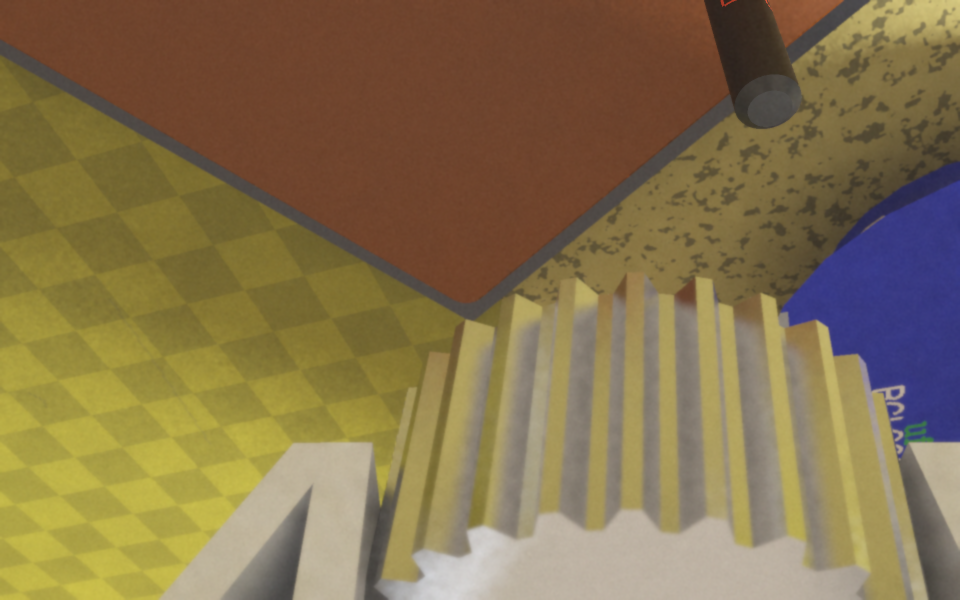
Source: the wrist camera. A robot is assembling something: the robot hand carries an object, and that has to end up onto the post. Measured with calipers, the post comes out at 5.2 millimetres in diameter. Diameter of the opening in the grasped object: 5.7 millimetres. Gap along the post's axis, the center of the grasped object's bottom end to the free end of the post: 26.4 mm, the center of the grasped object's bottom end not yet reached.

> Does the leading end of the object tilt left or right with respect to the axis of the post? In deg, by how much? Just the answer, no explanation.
Right, 5.5°

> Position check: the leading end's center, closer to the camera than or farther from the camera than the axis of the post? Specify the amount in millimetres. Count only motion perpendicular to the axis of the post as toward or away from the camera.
Farther, 5 mm

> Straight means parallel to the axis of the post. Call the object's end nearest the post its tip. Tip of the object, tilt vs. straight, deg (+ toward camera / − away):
-5.2°

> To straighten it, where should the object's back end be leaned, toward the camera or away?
It should be leaned away from the camera.

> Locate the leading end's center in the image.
(638, 452)

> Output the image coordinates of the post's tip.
(770, 109)

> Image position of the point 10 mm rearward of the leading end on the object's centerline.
(637, 582)

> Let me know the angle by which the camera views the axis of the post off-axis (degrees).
38.6°

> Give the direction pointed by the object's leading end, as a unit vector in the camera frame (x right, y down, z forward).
[0.12, -0.68, 0.73]

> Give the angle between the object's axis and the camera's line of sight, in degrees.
50.7°

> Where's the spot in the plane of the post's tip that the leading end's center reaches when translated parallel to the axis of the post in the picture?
(606, 195)

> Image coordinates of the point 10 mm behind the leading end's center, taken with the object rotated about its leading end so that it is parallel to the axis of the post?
(655, 588)
